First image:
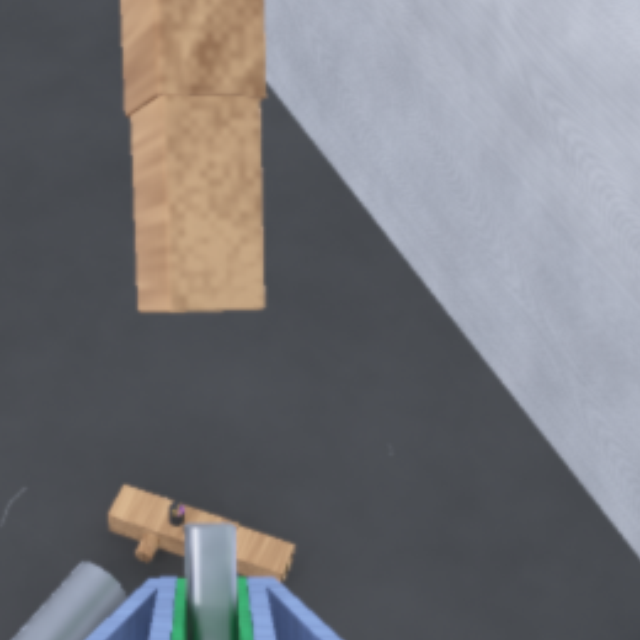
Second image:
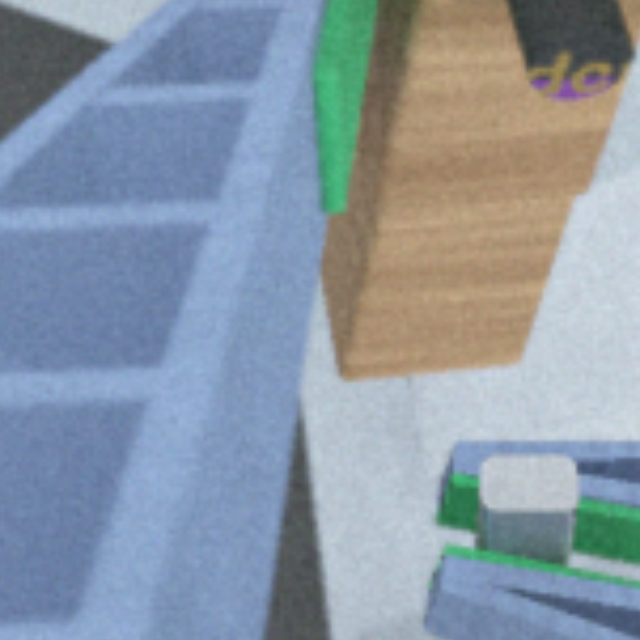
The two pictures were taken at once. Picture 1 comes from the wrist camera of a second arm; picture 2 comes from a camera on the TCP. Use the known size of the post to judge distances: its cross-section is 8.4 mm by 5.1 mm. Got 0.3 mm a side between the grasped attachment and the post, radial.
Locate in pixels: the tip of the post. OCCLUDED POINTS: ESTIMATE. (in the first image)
[209, 525]
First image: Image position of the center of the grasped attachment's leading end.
[199, 311]
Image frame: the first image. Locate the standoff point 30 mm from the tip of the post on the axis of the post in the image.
[201, 250]
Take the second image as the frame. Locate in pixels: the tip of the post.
[529, 482]
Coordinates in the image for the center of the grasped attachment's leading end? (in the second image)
[418, 311]
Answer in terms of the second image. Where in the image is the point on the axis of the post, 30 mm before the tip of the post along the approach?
[552, 278]
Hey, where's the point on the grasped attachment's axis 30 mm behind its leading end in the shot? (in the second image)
[483, 68]
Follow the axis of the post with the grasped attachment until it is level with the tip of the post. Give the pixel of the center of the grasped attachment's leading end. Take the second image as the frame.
[411, 476]
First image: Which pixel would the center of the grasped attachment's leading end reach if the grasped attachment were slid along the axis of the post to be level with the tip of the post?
[205, 520]
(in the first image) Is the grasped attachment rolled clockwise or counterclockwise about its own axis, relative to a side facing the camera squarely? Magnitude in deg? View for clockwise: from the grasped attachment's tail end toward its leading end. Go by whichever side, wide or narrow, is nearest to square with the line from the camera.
Counterclockwise, 16.9 degrees
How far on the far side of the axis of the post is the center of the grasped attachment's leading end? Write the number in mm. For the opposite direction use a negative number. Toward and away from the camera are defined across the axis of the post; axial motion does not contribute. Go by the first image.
10.3
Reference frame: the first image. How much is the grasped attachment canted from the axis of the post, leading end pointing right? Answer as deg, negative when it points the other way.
0.0
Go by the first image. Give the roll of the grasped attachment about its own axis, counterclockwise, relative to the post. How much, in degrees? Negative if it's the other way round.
11.2
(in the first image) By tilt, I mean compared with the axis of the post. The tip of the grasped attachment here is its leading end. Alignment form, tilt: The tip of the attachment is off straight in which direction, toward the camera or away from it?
The tip is off straight by 7.3° away from the camera.
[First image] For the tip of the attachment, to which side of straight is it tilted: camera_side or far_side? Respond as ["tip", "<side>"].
["tip", "far_side"]
